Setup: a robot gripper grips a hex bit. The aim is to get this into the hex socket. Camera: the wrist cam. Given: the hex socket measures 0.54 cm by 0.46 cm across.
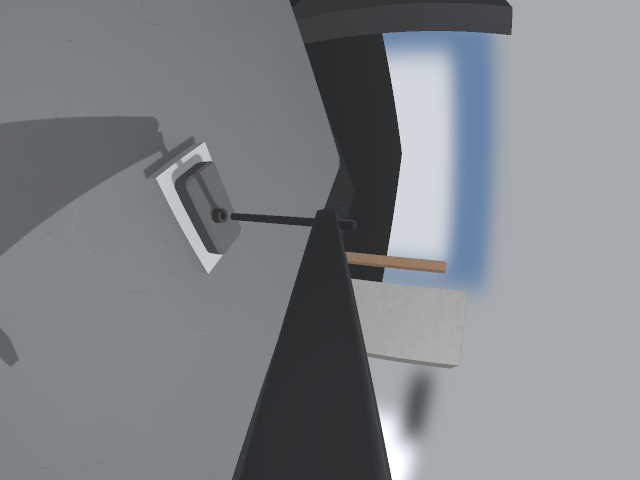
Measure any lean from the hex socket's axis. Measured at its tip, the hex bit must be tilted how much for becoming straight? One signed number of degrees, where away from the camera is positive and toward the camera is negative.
-8°
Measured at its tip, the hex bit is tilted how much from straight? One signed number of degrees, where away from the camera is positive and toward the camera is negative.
+8°
